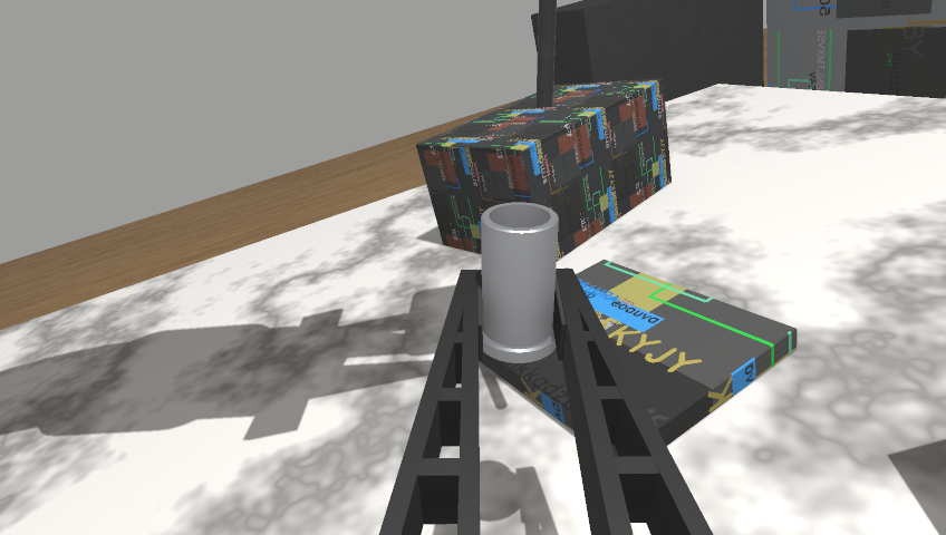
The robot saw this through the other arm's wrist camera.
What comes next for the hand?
Tilt the held straw's tail end 7° toward the camera, pivoting on its tip. Move the held straw 5.3 mm left and 33.6 mm toward the camera. Then slide it straight in.

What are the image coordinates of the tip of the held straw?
(544, 106)

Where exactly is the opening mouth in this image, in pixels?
(519, 215)

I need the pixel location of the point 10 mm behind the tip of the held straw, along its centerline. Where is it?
(545, 67)

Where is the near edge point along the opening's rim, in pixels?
(518, 228)

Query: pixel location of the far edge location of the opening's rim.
(520, 204)

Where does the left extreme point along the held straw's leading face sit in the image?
(535, 106)

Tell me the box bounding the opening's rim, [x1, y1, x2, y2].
[489, 204, 550, 228]

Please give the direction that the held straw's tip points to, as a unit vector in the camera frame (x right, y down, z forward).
[0.01, 0.93, 0.36]

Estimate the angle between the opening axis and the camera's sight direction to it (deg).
67°

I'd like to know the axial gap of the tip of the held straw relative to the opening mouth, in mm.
17.9 mm

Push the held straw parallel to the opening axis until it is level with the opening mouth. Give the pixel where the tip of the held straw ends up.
(541, 170)
